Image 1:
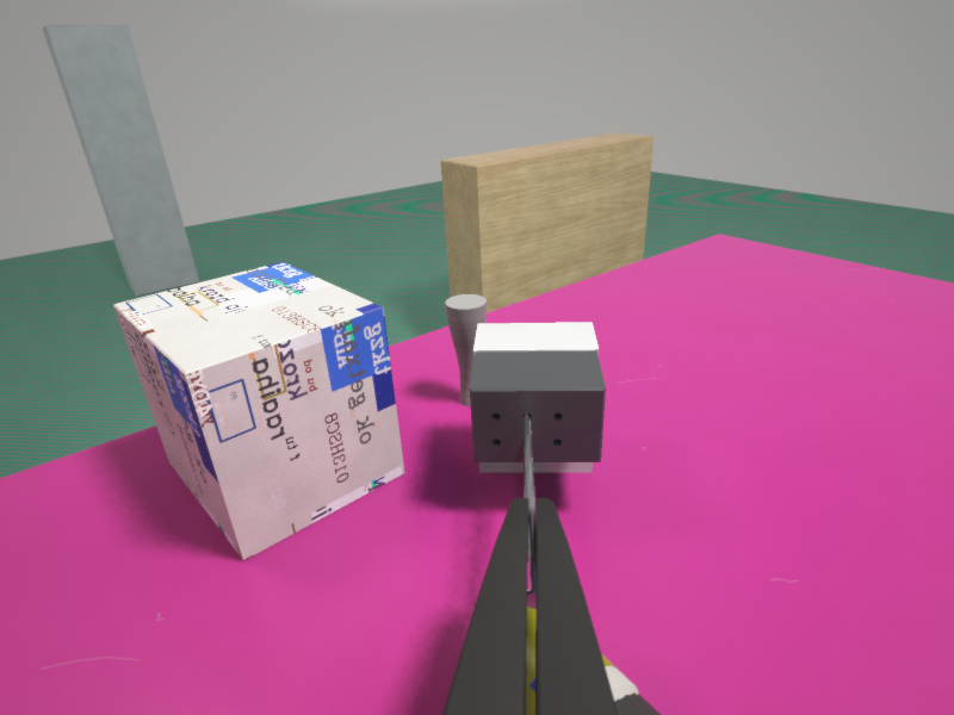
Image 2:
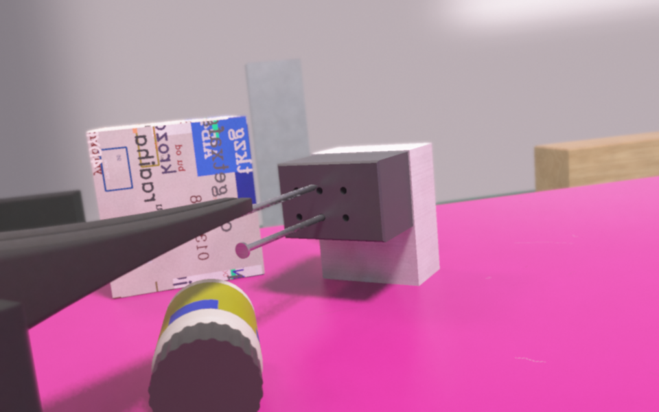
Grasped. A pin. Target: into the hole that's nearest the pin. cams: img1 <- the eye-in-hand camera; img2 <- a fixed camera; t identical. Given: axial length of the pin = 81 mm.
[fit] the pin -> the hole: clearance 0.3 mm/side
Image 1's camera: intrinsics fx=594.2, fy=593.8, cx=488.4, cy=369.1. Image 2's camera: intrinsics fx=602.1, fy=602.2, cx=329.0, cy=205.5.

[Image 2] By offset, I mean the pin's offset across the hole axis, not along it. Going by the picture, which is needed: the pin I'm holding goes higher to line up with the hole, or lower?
lower
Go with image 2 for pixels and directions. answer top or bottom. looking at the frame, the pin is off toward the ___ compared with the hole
top
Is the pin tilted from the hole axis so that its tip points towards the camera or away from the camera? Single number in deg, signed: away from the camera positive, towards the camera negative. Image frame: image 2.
1
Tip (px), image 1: (526, 413)
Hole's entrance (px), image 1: (526, 416)
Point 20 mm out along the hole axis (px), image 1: (527, 449)
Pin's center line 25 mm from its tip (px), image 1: (528, 456)
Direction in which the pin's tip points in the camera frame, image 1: [0.03, -0.48, 0.88]
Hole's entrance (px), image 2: (319, 190)
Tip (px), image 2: (317, 186)
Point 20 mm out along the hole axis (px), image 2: (292, 199)
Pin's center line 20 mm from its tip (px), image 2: (291, 195)
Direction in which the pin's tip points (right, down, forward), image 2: [0.47, -0.20, 0.86]
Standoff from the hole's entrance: 1.1 mm
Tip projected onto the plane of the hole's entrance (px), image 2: (318, 185)
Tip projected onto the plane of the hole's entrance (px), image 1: (526, 411)
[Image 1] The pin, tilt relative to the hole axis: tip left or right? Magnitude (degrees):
1 degree left
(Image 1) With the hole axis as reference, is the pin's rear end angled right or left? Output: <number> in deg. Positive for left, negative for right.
-1
